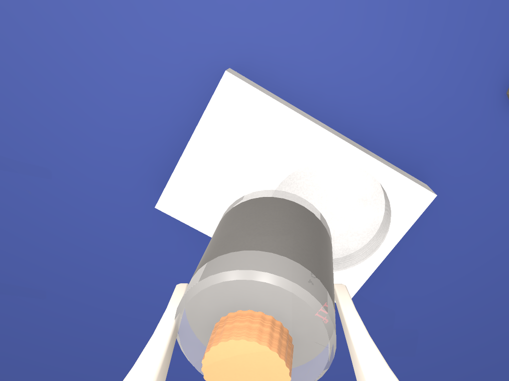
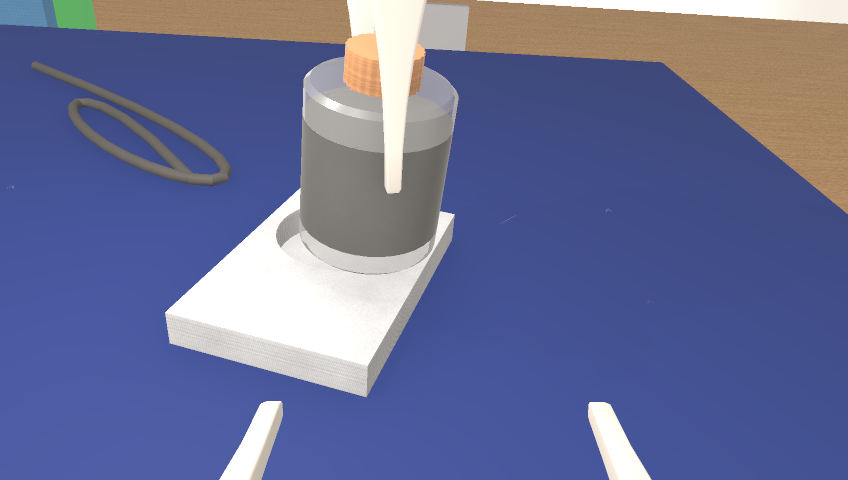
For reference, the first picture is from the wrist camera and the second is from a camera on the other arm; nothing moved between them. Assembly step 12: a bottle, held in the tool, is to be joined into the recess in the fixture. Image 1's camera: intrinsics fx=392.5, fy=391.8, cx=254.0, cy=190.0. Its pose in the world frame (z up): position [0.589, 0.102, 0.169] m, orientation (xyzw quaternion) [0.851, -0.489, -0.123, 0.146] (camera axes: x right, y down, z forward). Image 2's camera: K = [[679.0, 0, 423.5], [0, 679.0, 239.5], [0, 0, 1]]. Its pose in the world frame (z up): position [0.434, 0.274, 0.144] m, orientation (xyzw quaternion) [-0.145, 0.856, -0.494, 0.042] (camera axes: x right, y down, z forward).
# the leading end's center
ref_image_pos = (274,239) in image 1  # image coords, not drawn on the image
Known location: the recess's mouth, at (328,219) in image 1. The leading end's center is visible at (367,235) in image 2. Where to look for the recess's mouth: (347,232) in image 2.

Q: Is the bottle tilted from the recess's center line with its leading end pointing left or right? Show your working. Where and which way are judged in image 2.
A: Leading end at (367,235)
50 mm back along its center line: (378,117)
If it were straight, that would be at (371,112)
The difference has a component of 7.3 px right
At about 2.89 px/mm, that's 7.3 / 2.89 = 2.5 mm
Its back end leans asin(2.5 / 50) = 3° that way, so its leading end points left
Answer: left

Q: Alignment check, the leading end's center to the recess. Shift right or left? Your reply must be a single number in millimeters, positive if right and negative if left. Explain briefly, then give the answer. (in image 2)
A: Leading end at (367,235), recess at (347,232)
Gap along the axis ≈ 13.4 mm
Pushed straight in, it lands at (366,264)
Its miss has a component of 20.2 px right
Scale that way ≈ 2.44 px/mm
Offset = 20.2 / 2.44 = 8.3 mm
Answer: -8.3

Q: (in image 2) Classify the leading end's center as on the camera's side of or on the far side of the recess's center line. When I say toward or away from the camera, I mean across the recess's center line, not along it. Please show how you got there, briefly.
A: Image 2: leading end at (367,235), recess at (347,232)
Image 1: leading end at (274,239), recess at (328,219)
Let g be the gap along the axis, d the offset away from image 2's camera, and s the offset to the right in image 2
s ≈ 8.3 mm
In image 2 it looks -1.0 mm out along the axis: 0.86 g + 0.51 d - 0.01 s = -1.0
In image 1 it looks -25.9 mm across the axis (right is positive): 0.91 d - 0.42 s = -25.9
Solving: g = 13.5 mm, d = -24.6 mm
Answer: camera's side

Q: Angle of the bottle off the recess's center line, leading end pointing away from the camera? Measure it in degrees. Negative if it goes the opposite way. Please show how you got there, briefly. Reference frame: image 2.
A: If it were straight, the bottle would be seen about 59° from end-on
It's seen about 55° from end-on
Its back end leans 59 - 55 = 4° towards the camera, so its leading end points away from the camera
Answer: +4
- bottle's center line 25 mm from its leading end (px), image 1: (267,271)
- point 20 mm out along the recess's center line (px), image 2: (347,191)
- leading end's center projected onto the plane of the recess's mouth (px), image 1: (274,226)

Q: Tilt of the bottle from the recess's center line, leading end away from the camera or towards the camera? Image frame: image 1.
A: towards
